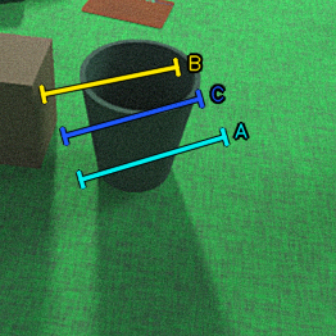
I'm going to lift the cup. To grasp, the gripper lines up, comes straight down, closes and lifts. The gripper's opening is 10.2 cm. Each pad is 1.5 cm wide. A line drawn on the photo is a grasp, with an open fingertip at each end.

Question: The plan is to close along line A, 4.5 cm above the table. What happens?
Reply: It slips out as the fingers close.
